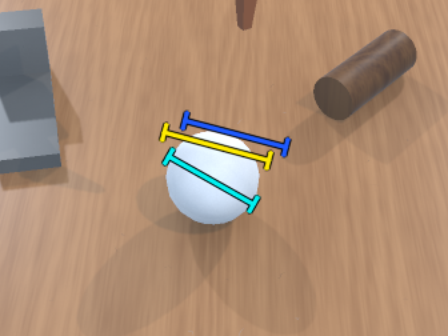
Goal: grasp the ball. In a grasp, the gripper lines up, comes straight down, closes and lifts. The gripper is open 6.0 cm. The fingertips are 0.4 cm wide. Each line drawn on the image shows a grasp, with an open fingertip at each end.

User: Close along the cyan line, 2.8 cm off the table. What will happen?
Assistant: It's held firmly, and lifts cleanly.
